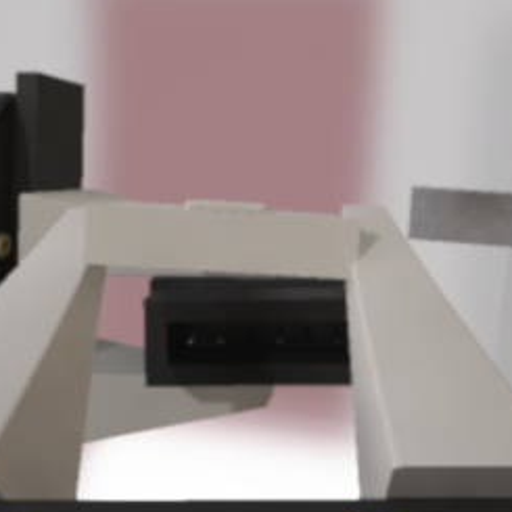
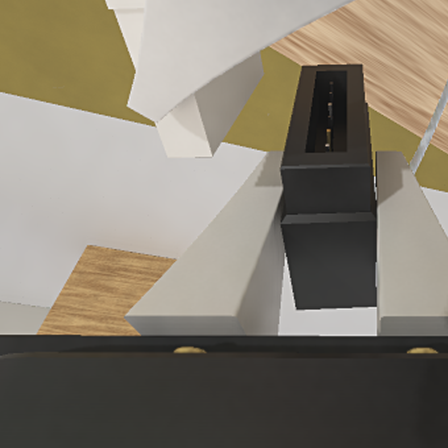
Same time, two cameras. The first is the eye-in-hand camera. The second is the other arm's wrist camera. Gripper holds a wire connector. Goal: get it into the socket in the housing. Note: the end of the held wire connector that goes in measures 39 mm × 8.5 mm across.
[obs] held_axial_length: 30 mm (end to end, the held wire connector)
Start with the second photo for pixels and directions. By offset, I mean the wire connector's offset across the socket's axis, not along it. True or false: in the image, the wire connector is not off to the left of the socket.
False
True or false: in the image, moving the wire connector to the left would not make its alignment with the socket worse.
False
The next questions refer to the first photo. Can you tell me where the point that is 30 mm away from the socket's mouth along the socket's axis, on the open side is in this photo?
[260, 394]
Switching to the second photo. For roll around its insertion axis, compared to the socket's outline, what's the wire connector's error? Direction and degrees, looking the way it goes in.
Clockwise 4°
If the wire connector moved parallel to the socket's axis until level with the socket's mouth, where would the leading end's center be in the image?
[227, 122]
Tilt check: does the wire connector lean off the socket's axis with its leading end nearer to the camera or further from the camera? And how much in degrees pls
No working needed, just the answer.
3° nearer
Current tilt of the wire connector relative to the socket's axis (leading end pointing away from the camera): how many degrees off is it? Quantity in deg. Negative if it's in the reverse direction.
-3
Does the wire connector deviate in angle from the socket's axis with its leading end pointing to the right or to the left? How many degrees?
1° right
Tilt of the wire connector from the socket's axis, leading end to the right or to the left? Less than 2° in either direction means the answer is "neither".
neither
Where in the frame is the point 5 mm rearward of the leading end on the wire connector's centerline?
[219, 89]
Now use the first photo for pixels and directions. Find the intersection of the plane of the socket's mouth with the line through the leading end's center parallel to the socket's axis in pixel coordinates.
[229, 228]
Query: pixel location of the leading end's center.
[228, 229]
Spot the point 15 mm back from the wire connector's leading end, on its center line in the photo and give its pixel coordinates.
[226, 234]
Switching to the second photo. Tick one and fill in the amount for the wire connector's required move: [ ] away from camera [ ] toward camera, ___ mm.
Away from camera, 1.8 mm
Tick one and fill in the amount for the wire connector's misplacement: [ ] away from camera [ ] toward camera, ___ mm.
Toward camera, 1.8 mm
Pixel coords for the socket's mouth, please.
[329, 105]
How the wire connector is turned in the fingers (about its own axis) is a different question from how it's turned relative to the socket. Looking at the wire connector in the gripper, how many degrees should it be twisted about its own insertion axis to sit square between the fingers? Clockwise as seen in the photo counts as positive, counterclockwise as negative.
-4°
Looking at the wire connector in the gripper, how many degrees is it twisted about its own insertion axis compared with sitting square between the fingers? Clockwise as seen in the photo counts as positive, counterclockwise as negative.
4°
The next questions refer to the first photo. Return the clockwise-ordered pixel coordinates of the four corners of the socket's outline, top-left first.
[166, 322], [362, 320], [363, 364], [166, 365]
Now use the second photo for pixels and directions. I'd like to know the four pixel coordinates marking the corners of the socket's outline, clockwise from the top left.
[316, 71], [347, 70], [347, 151], [304, 153]
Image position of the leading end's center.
[224, 109]
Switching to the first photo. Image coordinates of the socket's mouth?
[264, 343]
